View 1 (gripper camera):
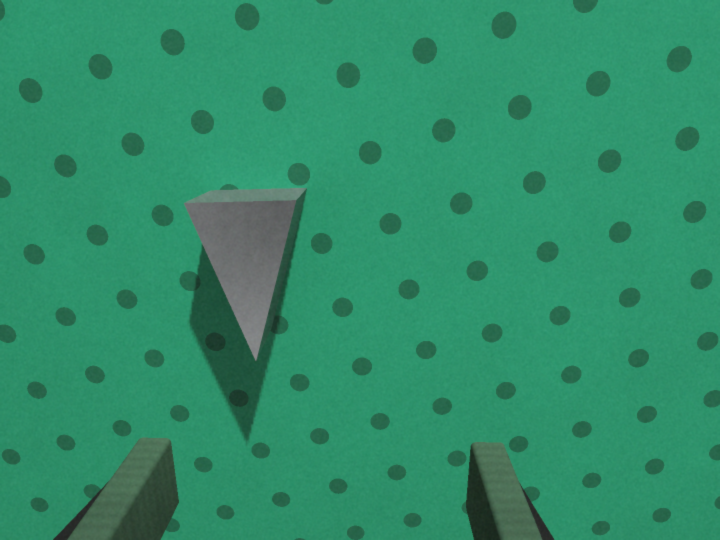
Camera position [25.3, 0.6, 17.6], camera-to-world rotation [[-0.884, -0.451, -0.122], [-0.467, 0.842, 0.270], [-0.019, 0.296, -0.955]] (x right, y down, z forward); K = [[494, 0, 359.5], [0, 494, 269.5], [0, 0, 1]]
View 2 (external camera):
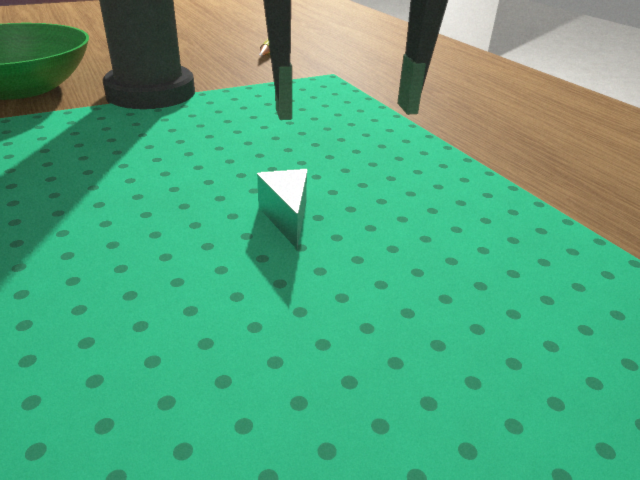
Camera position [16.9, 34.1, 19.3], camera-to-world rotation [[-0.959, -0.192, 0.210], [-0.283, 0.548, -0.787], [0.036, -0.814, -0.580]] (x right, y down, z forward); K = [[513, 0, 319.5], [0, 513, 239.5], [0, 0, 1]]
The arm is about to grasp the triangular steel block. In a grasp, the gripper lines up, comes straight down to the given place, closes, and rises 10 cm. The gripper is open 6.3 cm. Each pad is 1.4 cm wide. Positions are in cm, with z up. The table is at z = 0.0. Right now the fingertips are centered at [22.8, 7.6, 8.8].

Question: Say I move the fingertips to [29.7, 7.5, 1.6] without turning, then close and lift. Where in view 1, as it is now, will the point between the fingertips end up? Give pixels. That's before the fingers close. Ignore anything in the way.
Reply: [159, 242]

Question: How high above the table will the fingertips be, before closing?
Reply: 1.6 cm

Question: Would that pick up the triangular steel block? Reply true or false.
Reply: false

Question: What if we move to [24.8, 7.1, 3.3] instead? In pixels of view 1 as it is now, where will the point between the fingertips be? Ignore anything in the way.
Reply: [286, 316]
